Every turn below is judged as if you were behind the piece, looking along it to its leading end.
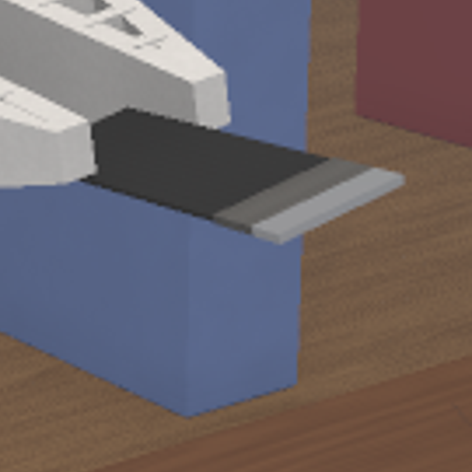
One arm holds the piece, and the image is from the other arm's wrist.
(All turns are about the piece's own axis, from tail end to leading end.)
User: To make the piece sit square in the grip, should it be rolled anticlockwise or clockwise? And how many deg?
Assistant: anticlockwise, 5°
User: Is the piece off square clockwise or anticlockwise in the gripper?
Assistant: clockwise
